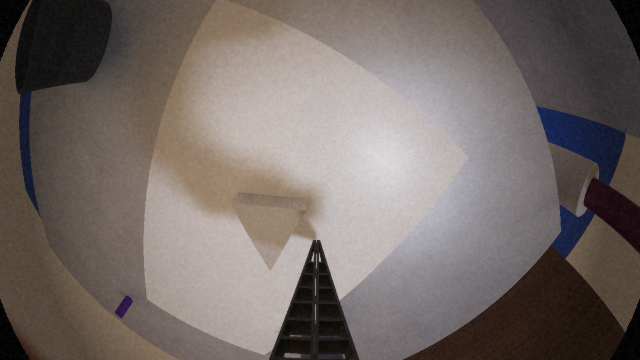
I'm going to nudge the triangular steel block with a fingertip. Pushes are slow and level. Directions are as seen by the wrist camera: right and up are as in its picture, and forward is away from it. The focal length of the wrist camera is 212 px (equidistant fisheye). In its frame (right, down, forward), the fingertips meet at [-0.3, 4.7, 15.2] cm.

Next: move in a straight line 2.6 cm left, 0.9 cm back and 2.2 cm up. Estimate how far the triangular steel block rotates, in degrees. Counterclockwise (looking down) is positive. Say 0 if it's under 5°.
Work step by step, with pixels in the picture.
The push goes from [316, 243] to [278, 215].
In the picture, it goes mostly left.
The center of mass is at [270, 225].
The push's line passes above the center of mass.
Pushing left, above the center of mass, turns it counterclockwise.
Answer: 30
